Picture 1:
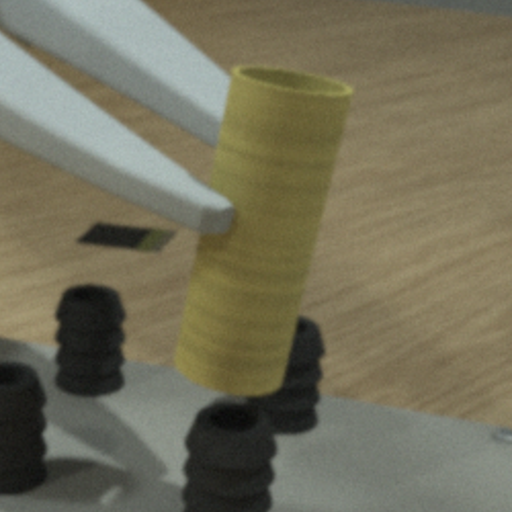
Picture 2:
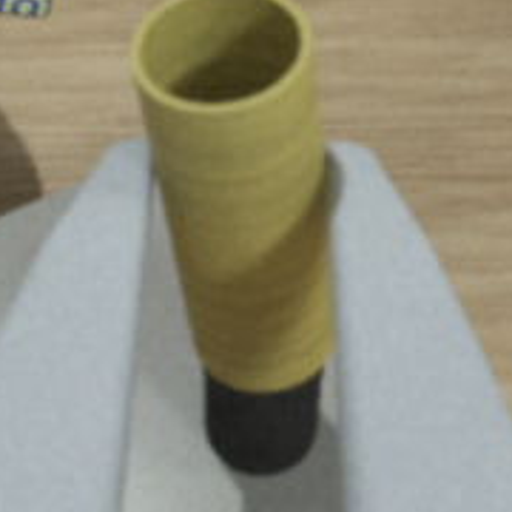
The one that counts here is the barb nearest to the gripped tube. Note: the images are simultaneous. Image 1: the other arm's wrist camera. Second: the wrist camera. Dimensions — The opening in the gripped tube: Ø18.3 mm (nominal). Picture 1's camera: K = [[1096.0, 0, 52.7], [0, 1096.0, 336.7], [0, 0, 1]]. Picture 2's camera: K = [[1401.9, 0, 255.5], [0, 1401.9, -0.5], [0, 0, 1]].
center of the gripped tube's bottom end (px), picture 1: (227, 371)
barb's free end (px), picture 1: (232, 419)
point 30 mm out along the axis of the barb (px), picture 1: (243, 271)
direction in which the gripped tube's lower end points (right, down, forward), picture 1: [-0.13, 0.90, 0.41]
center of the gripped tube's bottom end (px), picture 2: (265, 327)
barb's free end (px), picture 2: (263, 347)
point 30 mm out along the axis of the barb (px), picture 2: (268, 230)
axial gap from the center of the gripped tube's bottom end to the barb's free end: 9 mm
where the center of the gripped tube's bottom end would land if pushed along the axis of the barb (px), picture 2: (263, 360)
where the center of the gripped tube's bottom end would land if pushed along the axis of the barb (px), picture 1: (224, 415)
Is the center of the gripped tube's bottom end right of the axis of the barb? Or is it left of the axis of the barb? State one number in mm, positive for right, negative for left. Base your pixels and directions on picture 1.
-2
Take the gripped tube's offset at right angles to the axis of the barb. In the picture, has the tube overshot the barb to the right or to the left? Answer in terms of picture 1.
It has overshot to the left.
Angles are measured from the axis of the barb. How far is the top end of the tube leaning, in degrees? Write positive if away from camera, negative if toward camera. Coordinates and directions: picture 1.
+2°
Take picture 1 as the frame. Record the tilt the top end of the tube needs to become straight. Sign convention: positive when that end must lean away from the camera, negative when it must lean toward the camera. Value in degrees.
-2°
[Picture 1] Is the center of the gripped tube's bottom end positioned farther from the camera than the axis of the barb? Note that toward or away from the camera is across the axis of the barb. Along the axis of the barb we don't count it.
yes
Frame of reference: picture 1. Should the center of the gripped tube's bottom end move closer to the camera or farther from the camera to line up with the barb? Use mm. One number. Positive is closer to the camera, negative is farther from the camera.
1
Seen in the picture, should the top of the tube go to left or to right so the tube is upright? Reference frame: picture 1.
left
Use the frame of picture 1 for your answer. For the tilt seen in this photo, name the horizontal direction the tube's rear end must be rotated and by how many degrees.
Left, 8°
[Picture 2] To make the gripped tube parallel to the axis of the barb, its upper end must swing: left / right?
right
